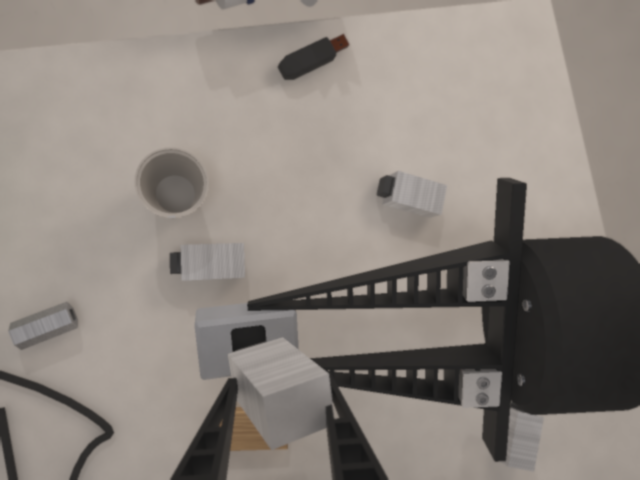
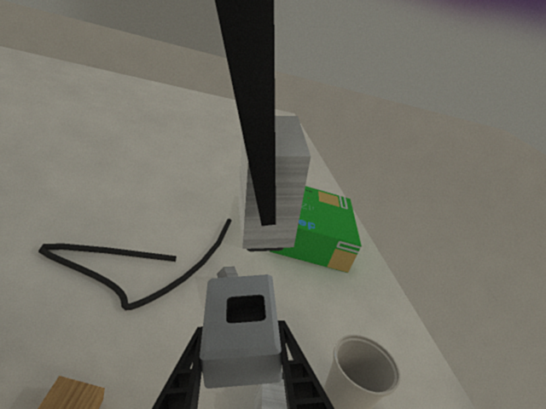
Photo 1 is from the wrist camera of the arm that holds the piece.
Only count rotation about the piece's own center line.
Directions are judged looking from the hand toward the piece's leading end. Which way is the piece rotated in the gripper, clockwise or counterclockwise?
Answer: counterclockwise
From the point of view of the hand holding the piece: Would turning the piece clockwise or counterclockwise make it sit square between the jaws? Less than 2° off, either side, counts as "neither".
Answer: clockwise
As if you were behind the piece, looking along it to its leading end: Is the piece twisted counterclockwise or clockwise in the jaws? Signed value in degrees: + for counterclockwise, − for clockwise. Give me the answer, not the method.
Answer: 5.2
